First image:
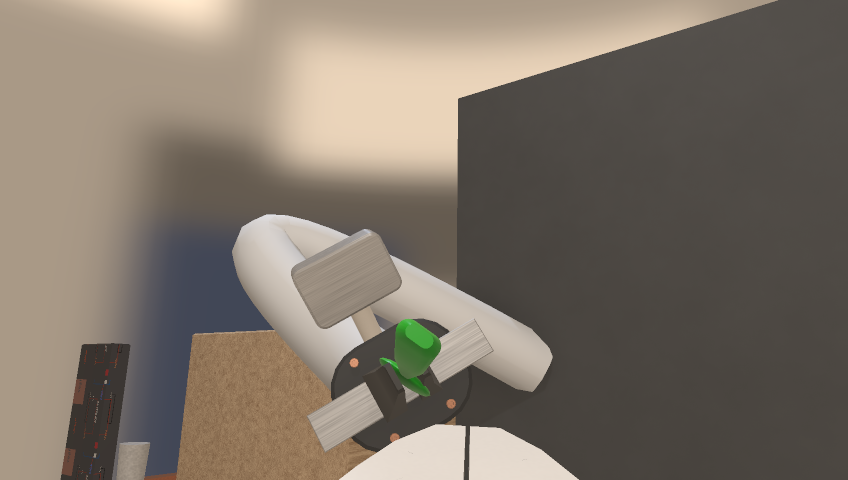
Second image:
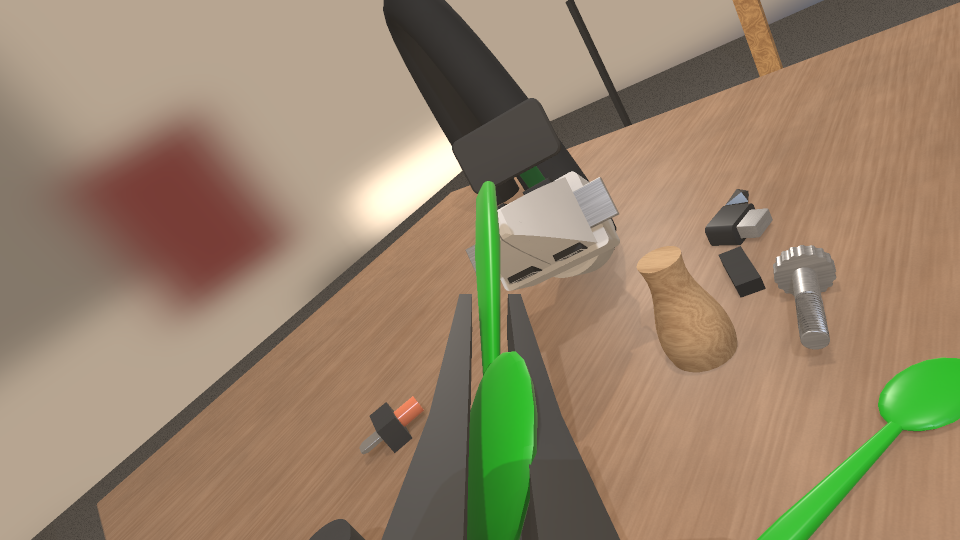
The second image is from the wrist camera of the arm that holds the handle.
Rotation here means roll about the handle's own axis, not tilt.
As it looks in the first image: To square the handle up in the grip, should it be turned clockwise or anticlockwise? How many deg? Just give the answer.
Clockwise, 24.6°
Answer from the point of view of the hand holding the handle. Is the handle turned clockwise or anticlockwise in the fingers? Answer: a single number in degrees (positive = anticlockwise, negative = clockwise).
-24.6
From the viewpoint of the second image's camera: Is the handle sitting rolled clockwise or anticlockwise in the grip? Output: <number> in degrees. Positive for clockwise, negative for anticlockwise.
24.6
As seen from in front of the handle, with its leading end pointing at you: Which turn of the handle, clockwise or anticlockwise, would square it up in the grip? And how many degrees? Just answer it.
Clockwise, 24.6°
